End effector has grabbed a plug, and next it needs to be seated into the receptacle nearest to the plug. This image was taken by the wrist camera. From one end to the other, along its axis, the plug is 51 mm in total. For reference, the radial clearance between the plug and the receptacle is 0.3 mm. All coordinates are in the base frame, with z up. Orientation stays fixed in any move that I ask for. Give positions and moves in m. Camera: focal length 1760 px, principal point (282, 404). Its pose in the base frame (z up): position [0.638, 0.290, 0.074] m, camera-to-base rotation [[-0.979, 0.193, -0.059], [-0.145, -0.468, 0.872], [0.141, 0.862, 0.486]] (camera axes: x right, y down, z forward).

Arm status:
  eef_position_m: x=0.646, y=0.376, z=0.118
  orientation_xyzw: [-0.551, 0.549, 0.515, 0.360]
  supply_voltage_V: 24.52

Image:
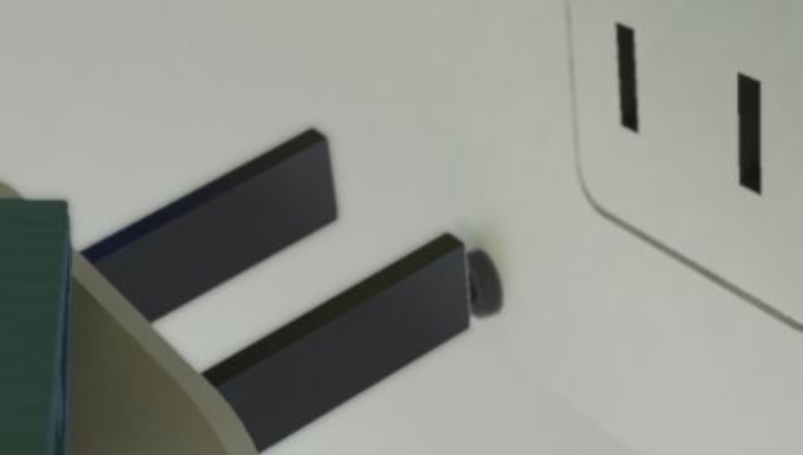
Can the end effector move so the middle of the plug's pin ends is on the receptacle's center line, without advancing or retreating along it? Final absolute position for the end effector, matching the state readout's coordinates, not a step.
x=0.646, y=0.376, z=0.116
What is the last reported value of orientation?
[-0.551, 0.549, 0.515, 0.360]
